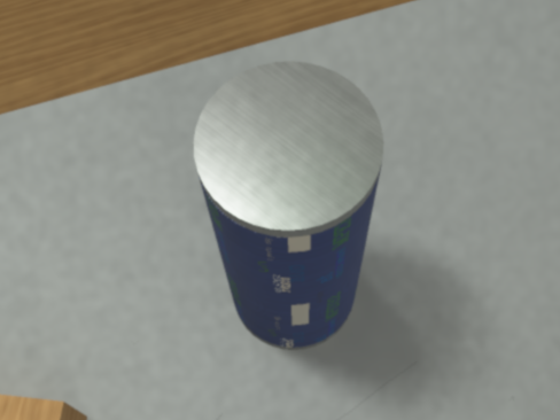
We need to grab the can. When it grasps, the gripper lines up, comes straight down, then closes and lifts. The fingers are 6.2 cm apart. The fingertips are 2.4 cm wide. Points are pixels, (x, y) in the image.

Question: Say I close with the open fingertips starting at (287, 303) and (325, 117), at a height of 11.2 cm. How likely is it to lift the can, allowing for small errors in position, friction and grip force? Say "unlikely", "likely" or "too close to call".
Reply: unlikely
